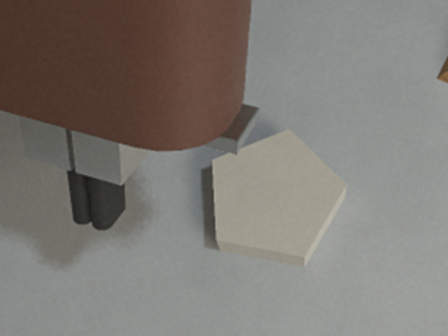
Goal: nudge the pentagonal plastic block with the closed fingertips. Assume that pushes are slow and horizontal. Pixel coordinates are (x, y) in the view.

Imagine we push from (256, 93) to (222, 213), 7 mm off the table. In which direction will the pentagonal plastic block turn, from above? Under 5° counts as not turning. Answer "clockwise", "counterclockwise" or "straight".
counterclockwise
